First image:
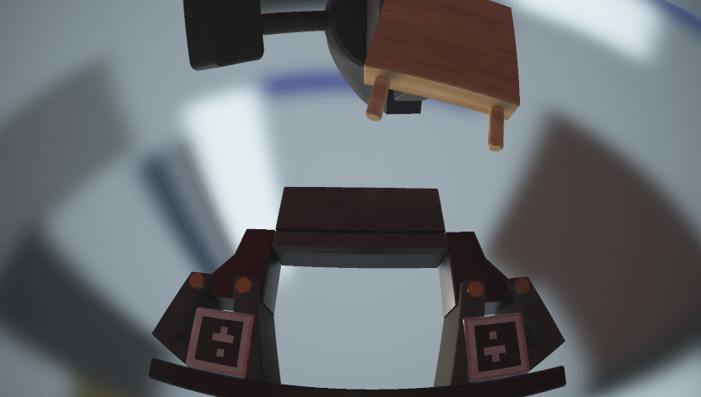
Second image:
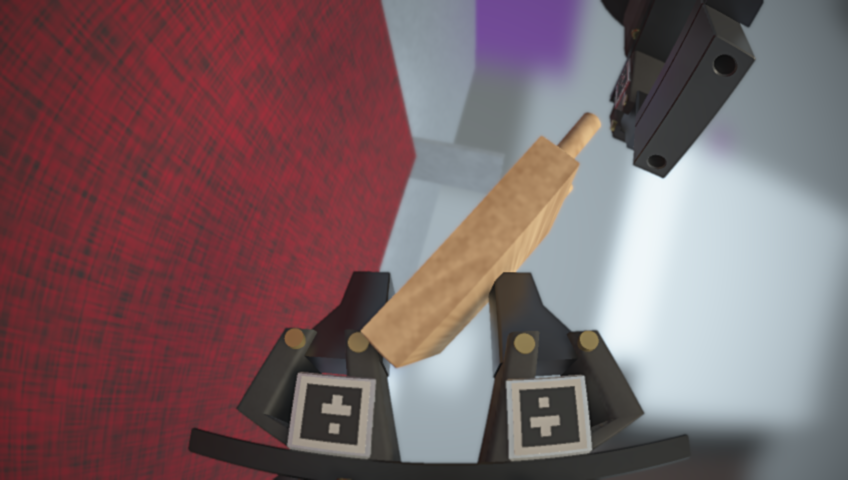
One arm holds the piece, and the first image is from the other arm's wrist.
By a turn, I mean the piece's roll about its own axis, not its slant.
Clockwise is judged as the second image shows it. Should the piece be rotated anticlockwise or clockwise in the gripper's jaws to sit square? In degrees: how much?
Clockwise, 12°

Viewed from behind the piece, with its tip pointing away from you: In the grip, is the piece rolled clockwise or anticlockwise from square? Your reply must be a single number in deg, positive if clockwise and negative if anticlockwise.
-12

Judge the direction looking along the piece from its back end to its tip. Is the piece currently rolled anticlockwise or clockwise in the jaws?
Anticlockwise
